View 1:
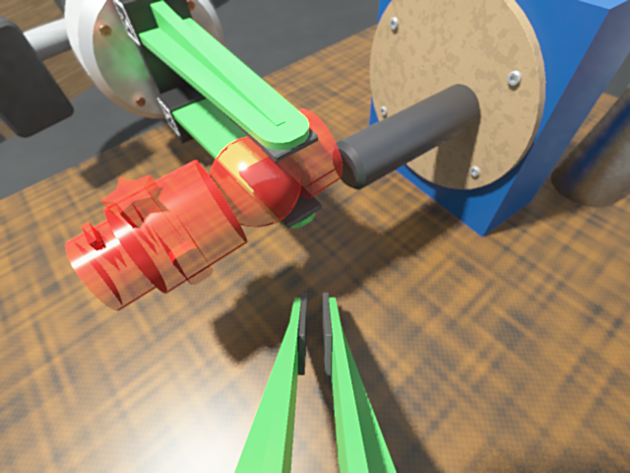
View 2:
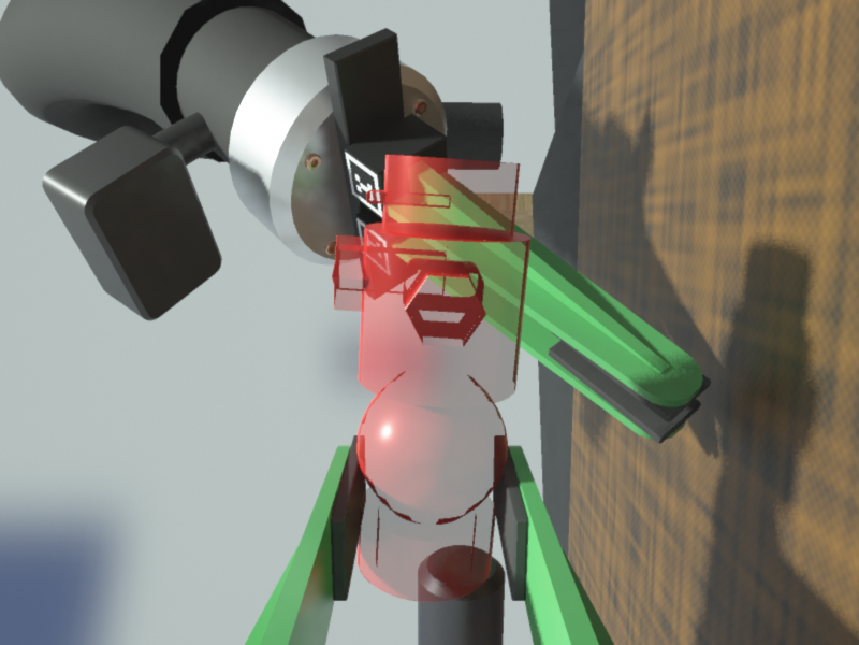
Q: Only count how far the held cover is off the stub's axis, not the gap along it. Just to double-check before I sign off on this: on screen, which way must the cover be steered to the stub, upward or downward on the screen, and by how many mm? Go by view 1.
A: Downward, 11 mm
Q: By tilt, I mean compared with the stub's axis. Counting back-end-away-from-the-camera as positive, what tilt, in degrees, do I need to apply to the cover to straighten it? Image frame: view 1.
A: -1.8 degrees
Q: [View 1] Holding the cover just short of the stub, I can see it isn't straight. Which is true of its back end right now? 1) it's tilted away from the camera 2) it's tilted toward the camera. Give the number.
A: 1
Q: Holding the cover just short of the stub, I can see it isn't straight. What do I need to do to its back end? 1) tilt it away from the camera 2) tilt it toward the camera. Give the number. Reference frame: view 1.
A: 2
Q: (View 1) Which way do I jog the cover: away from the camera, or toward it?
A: away
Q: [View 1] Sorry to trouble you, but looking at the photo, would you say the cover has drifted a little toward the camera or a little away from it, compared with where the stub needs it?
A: toward
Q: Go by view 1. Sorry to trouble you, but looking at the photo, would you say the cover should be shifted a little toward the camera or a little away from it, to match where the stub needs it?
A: away
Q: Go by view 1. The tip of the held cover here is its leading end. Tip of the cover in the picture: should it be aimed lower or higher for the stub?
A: lower
